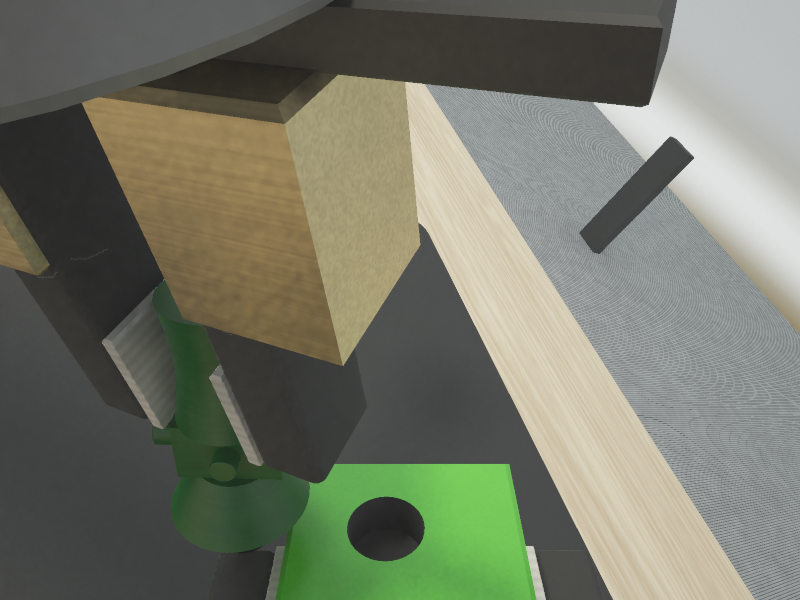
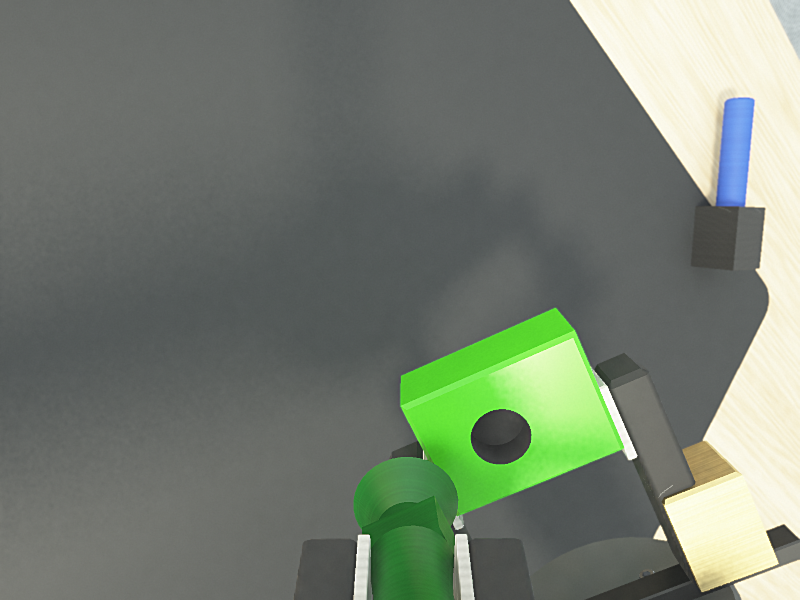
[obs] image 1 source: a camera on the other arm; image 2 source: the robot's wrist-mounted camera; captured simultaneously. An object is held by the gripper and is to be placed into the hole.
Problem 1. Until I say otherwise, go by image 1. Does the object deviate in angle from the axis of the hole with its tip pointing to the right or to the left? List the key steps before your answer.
Tip at (246, 529)
20 mm back along its center line: (237, 458)
If it were straight, that would be at (233, 456)
The difference has a component of 4.1 px to the right
At about 5.59 px/mm, that's 4.1 / 5.59 = 0.7 mm
Its back end leans asin(0.7 / 20) = 2° that way, so its tip points to the left
Final answer: left
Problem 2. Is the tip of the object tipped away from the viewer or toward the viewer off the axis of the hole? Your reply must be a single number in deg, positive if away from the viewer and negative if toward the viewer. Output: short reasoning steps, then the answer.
Tip at (246, 529)
20 mm back along its center line: (237, 458)
If it were straight, that would be at (233, 456)
The difference has a component of 1.9 px toward the viewer
At about 3.92 px/mm, that's 1.9 / 3.92 = 0.5 mm
Its back end leans asin(0.5 / 20) = 1° that way, so its tip points away from the viewer
Final answer: +1
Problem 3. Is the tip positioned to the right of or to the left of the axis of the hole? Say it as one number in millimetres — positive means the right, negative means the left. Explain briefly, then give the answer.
Tip at (246, 529), hole at (385, 527)
Gap along the axis ≈ 0.4 mm
Pushed straight in, it lands at (246, 530)
Its miss has a component of 139.1 px to the left
Scale that way ≈ 5.03 px/mm
Offset = 139.1 / 5.03 = 27.7 mm
Final answer: -27.7
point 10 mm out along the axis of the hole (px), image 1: (385, 492)
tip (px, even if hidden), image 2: (404, 481)
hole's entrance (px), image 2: (501, 437)
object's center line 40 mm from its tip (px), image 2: (412, 588)
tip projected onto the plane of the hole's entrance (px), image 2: (404, 480)
